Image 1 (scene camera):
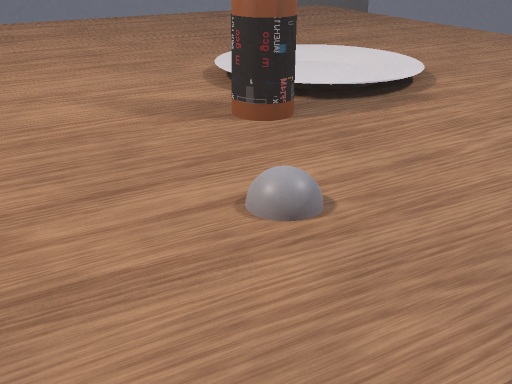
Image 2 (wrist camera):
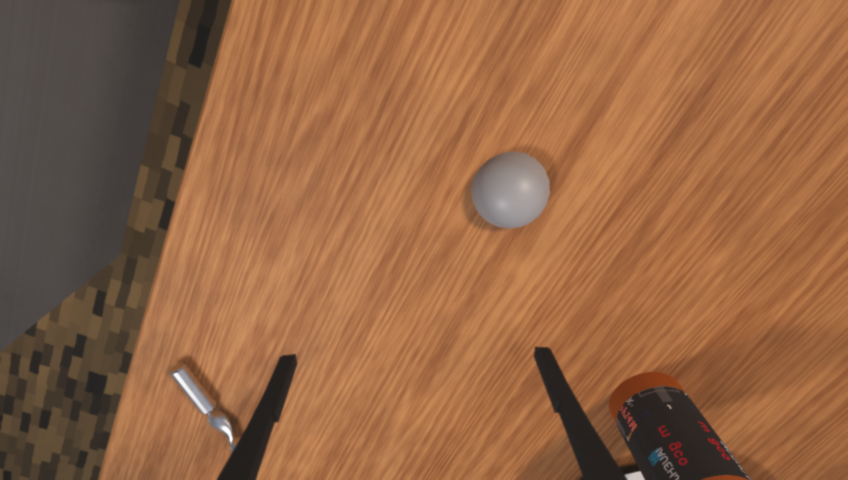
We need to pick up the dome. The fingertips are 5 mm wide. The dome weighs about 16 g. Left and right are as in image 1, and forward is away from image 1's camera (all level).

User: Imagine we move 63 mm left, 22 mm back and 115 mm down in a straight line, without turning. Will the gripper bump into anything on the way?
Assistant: No
